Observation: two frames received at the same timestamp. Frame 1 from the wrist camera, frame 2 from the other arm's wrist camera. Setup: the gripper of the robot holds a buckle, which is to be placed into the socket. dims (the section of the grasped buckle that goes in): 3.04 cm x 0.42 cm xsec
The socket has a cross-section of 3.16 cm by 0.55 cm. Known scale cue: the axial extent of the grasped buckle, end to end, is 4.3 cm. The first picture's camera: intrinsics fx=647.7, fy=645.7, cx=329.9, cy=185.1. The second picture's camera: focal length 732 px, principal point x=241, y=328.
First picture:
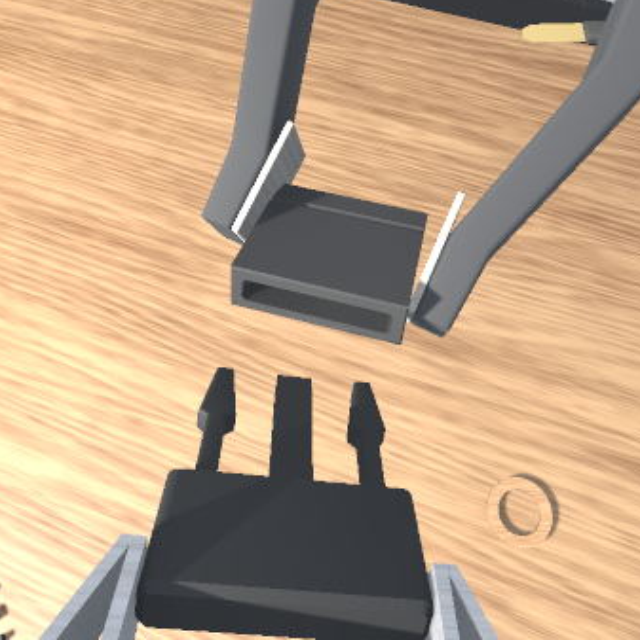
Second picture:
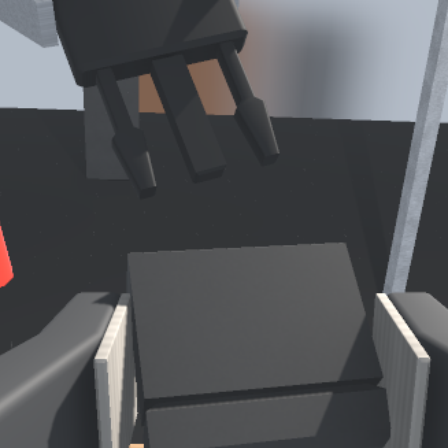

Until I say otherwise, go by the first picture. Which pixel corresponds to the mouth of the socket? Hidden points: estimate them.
x=315, y=306

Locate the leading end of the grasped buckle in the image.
x=293, y=384

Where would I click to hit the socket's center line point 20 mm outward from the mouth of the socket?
x=286, y=381

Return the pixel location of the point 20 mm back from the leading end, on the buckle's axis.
x=290, y=468

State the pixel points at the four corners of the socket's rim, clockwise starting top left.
x=241, y=279, x=393, y=315, x=389, y=334, x=241, y=298

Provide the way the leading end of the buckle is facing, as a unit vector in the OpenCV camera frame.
[-0.03, -0.33, 0.94]

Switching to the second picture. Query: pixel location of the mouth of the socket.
x=235, y=264

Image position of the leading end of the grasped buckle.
x=210, y=176

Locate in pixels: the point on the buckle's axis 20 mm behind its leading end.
x=173, y=83

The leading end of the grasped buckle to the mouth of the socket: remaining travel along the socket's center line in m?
0.0200 m

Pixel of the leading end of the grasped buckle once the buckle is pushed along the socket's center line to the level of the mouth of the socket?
x=227, y=266

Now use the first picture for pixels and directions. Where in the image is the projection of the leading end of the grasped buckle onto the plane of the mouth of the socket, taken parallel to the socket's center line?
x=321, y=309

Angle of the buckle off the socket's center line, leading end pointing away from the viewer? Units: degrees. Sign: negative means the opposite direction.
16

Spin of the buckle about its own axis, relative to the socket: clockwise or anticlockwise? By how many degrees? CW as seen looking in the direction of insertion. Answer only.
2° clockwise

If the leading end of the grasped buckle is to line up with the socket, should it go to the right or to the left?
left

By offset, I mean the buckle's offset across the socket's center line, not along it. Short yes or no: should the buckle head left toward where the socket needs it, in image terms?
Yes

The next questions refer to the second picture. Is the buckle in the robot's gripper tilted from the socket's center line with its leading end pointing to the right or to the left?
right

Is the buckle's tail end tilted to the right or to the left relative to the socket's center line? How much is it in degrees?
10° left
